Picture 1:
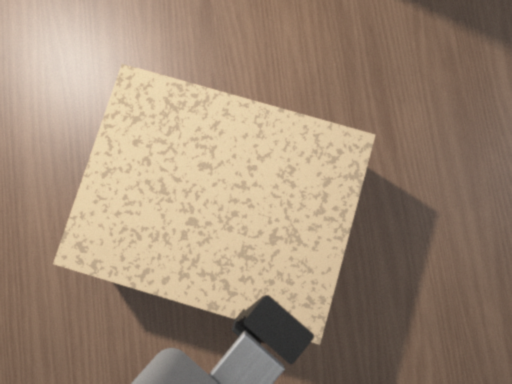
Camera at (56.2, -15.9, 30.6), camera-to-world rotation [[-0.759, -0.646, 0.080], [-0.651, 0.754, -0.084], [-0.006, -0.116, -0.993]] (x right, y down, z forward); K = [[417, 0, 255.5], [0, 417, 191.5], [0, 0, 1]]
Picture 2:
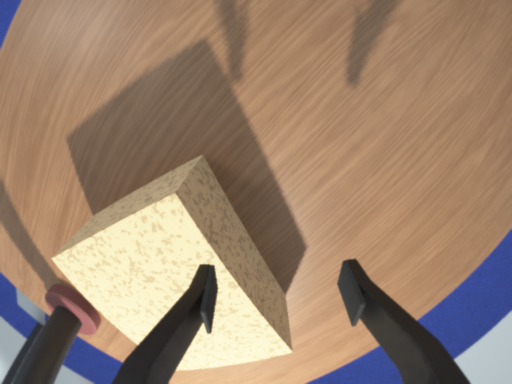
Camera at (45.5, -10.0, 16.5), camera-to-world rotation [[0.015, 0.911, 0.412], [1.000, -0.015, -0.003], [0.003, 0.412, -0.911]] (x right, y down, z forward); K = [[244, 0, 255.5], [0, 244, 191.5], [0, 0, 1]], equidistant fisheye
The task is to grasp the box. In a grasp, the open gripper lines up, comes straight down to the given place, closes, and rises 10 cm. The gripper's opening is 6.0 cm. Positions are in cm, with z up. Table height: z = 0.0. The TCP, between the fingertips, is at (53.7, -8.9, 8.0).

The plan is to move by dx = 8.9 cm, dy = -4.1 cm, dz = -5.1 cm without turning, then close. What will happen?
A finger hits the box on the way in.

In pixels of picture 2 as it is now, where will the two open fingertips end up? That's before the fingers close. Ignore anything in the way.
(189, 306) and (257, 307)
